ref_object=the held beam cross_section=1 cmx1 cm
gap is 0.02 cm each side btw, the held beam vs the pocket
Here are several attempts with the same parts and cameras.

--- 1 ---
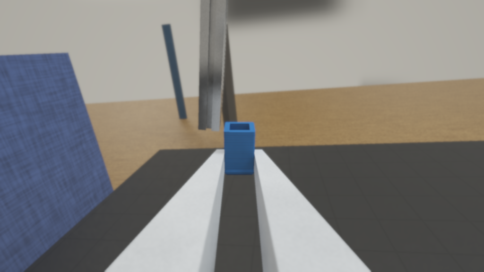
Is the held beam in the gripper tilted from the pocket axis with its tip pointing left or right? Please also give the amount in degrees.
Left, 4 degrees
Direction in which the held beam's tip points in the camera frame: [-0.08, 0.93, 0.36]

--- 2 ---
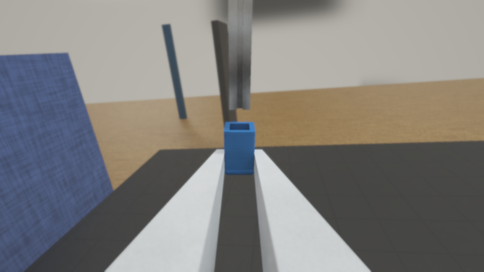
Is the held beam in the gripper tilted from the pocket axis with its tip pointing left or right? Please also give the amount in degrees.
0 degrees
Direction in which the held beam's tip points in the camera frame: [-0.01, 0.93, 0.37]

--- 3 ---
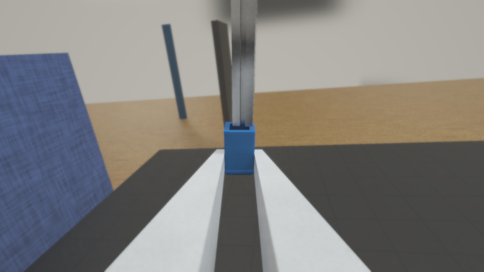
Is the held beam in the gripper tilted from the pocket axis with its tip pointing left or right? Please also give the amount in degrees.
0 degrees
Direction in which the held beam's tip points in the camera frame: [-0.01, 0.89, 0.46]
